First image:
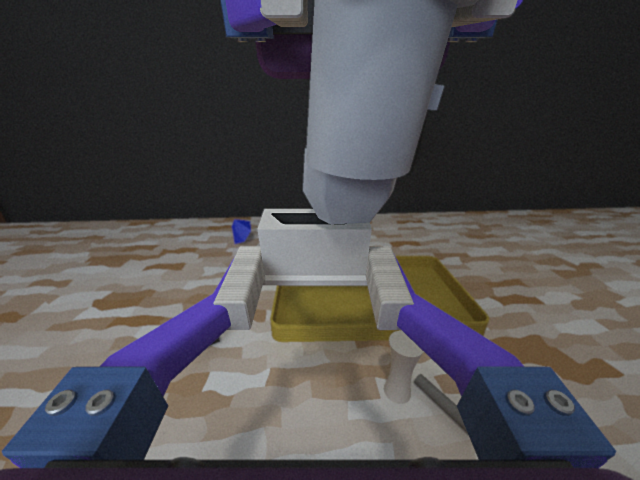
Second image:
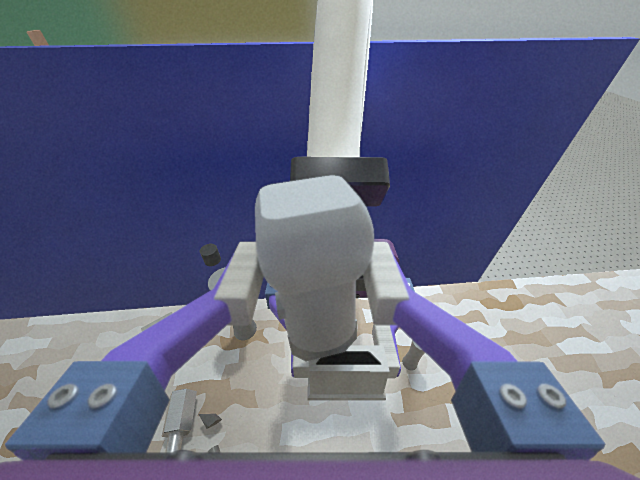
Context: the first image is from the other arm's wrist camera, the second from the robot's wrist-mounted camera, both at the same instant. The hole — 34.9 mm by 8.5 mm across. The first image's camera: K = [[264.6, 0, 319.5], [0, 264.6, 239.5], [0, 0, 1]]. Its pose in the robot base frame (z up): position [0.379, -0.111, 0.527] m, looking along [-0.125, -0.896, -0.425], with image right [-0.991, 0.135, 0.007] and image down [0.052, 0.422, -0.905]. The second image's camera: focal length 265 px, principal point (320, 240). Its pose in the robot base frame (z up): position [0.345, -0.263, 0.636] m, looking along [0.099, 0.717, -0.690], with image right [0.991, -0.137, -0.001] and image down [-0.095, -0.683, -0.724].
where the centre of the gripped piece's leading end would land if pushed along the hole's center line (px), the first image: (348, 222)
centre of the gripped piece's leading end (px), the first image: (348, 219)
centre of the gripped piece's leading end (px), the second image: (324, 352)
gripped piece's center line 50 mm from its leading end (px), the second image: (316, 284)

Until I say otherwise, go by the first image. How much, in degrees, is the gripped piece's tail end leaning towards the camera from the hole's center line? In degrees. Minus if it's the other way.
0
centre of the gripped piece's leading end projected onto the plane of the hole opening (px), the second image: (324, 353)

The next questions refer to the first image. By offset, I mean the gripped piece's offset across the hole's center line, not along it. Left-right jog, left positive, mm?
13 mm

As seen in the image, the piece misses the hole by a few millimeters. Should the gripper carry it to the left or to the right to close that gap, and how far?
To the left, 13 mm
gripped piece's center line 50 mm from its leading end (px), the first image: (376, 59)
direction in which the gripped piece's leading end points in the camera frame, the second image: [0.08, 0.83, 0.55]
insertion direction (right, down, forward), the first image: [0.00, 0.81, 0.58]
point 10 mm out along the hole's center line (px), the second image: (349, 346)
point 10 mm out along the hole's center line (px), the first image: (314, 194)

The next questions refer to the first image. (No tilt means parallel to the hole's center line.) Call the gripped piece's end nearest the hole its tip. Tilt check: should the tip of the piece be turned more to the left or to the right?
right

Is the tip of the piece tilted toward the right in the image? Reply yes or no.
no
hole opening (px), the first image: (314, 218)
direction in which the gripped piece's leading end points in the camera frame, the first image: [-0.08, 0.81, 0.58]

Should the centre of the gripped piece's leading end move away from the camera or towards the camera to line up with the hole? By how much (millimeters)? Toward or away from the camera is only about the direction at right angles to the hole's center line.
away, 2 mm

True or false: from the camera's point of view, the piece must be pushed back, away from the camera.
True
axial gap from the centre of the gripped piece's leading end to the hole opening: 1 mm

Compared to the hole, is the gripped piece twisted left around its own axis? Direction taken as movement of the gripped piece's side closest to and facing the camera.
no

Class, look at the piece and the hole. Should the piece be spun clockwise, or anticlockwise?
clockwise
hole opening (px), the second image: (348, 357)

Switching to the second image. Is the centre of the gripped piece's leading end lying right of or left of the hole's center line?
left

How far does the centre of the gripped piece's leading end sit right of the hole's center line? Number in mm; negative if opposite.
-13

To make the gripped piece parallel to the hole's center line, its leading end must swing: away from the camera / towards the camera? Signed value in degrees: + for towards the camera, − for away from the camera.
1
